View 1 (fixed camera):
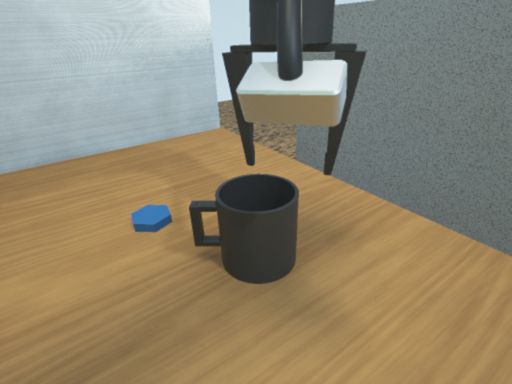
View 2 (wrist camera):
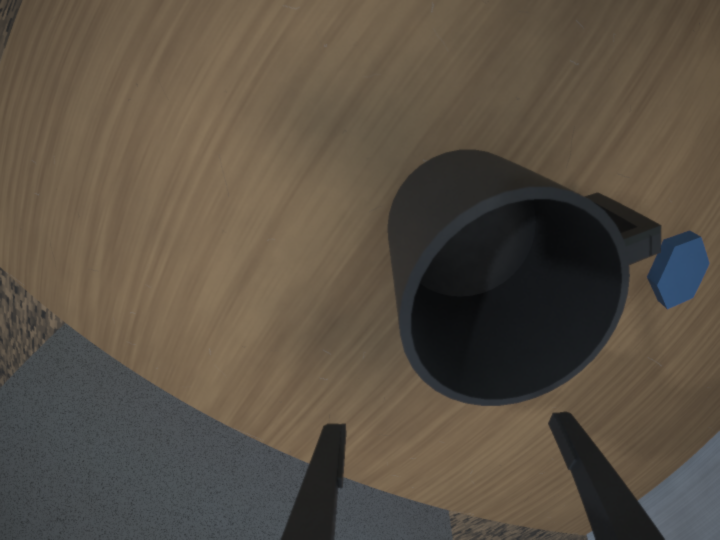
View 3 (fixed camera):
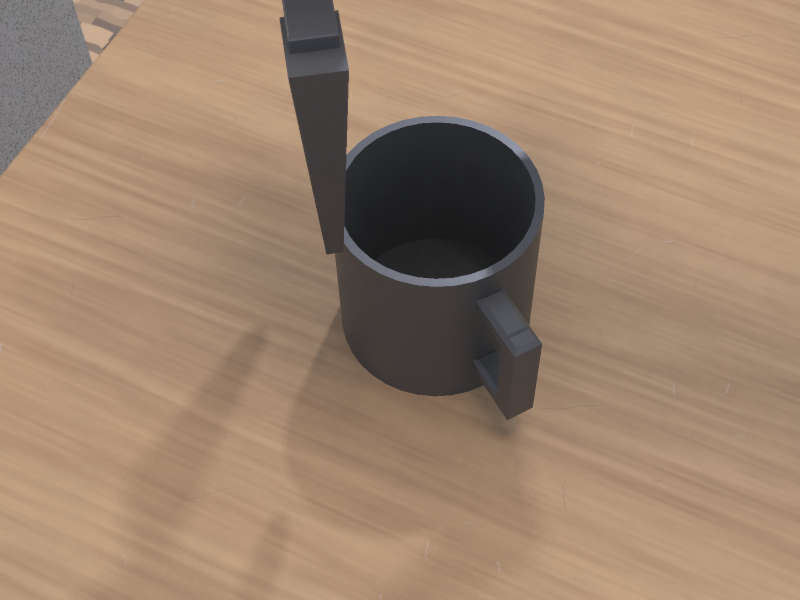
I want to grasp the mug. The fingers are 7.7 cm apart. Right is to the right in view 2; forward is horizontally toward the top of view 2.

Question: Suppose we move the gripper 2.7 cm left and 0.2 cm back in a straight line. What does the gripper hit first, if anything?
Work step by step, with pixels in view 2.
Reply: Path of the gripper's tip: (454, 426) to (377, 432)
Height above the table: 9.2 cm to 9.2 cm
Nothing is in the way.
Answer: Nothing
